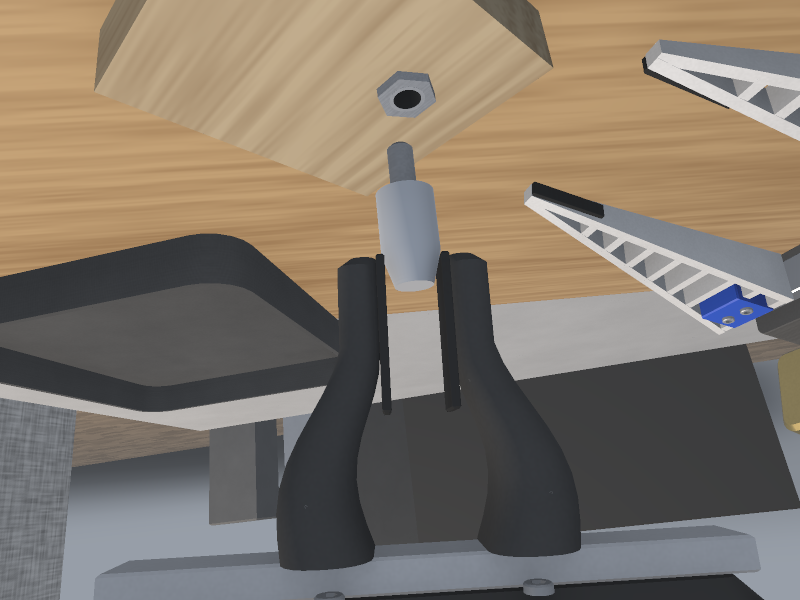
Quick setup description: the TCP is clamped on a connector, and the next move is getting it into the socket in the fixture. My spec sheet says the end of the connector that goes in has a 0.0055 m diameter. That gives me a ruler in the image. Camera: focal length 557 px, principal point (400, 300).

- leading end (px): (399, 146)
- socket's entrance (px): (407, 99)
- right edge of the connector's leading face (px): (408, 145)
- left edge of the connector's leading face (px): (390, 147)
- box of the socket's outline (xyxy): [393, 89, 421, 108]
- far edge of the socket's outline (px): (408, 108)
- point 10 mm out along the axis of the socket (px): (412, 138)
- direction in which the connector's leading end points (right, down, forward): [-0.10, -0.96, 0.25]
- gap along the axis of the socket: 9 mm
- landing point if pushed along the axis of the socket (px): (394, 110)
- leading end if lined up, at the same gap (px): (412, 135)
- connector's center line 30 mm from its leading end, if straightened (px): (416, 275)
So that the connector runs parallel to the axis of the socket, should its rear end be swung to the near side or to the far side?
near side
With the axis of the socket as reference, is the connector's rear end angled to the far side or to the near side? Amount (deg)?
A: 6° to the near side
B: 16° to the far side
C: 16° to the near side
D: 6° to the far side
D
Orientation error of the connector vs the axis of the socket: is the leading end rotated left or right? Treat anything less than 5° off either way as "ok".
ok
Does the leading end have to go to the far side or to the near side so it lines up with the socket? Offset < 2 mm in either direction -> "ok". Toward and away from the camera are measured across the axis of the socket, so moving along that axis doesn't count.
near side
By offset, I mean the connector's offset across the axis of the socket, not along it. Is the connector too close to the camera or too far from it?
Too far
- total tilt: 6°
